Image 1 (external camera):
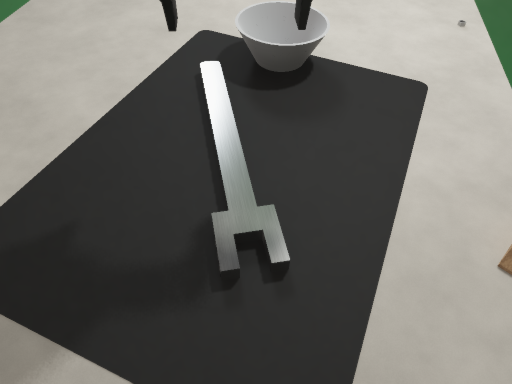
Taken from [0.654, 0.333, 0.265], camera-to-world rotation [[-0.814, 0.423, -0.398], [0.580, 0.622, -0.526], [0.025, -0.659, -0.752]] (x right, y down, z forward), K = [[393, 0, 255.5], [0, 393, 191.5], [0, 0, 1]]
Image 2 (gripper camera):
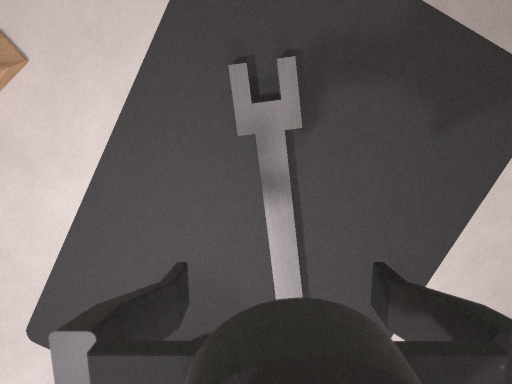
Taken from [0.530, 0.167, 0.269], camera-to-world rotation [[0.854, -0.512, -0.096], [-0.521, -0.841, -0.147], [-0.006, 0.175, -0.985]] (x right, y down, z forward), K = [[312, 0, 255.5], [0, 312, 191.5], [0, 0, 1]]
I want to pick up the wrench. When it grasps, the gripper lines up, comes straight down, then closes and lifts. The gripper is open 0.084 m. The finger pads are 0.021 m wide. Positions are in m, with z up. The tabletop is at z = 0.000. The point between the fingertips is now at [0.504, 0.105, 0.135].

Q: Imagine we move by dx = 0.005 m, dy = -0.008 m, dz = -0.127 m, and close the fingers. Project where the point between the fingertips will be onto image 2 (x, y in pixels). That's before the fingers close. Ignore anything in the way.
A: [279, 219]

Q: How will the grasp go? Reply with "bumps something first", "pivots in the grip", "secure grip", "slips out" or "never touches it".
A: secure grip
